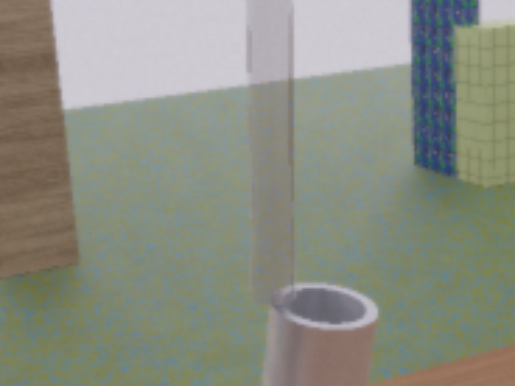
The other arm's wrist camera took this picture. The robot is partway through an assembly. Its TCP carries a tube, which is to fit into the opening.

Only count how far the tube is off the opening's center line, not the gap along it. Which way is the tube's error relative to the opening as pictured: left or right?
Left
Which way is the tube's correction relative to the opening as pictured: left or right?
Right
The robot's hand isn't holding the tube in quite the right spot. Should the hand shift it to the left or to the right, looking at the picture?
It should shift it to the right.
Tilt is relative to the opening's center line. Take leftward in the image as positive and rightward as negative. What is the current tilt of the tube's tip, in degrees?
-7°
